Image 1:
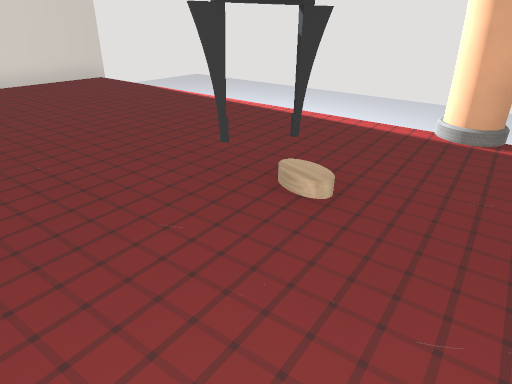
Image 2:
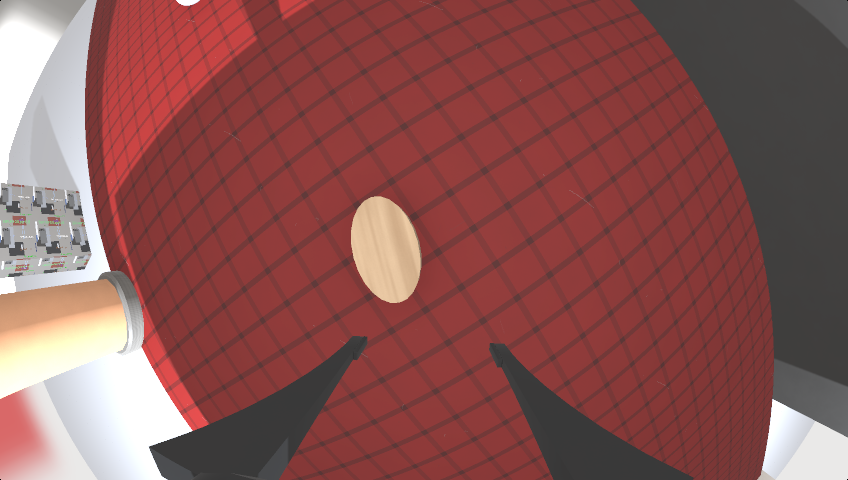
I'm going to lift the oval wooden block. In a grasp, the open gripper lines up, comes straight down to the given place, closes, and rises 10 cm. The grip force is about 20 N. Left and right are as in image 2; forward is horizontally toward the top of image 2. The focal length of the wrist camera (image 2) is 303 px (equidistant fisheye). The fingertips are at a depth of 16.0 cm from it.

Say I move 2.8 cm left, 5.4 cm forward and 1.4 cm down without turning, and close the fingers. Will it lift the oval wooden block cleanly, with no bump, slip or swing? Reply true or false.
false

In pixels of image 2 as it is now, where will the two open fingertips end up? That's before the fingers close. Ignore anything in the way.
[326, 243] and [440, 249]
